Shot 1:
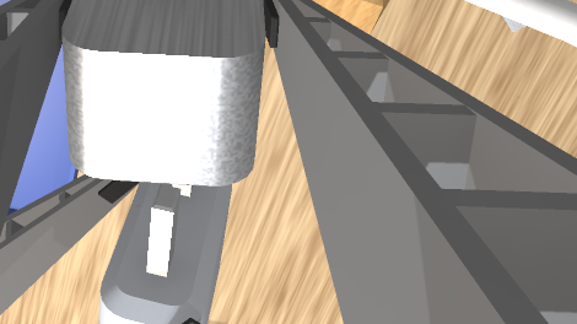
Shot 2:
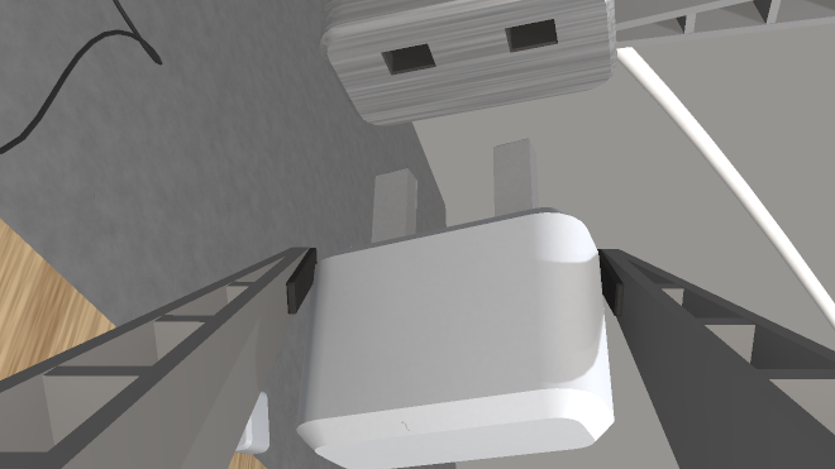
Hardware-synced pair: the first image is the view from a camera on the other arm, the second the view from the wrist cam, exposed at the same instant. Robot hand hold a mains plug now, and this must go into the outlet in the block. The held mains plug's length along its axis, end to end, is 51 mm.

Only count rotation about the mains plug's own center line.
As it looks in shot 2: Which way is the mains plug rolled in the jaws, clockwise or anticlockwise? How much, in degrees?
22 degrees anticlockwise
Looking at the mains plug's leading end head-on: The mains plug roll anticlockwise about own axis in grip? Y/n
No
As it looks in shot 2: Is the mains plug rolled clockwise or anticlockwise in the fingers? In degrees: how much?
22 degrees anticlockwise
